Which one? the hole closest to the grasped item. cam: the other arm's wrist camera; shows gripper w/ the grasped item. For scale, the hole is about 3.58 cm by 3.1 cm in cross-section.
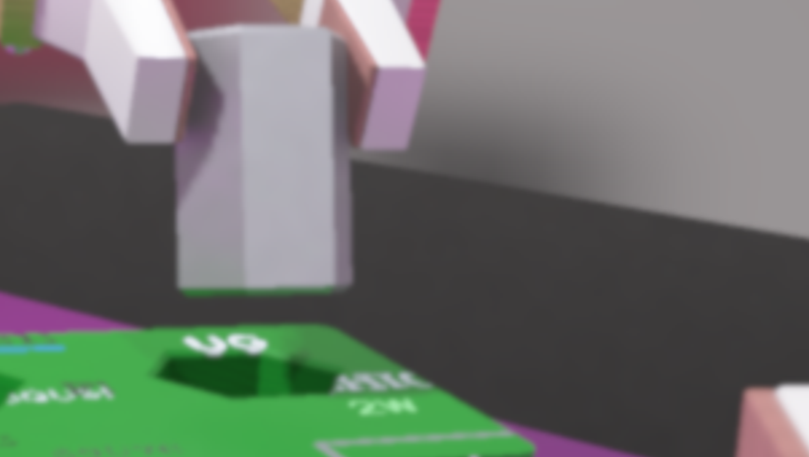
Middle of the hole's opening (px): (247, 371)
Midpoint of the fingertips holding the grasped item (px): (276, 104)
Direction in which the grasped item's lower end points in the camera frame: [0.02, 1.00, 0.08]
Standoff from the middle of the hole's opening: 15.7 mm
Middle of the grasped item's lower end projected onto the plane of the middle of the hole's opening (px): (260, 381)

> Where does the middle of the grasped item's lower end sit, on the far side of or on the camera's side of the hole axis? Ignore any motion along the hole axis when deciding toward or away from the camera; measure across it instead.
Camera's side

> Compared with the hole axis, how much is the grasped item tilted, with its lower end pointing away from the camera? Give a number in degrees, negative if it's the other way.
-11

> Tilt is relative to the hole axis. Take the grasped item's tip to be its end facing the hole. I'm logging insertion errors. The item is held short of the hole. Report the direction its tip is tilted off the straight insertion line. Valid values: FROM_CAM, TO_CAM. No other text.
TO_CAM

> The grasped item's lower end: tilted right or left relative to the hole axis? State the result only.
Right

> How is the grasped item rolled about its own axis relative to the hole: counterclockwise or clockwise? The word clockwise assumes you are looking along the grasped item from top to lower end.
Clockwise

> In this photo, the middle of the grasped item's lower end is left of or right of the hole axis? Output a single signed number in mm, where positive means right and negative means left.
2.5

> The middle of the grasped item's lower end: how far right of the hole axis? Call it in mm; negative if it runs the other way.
2.5
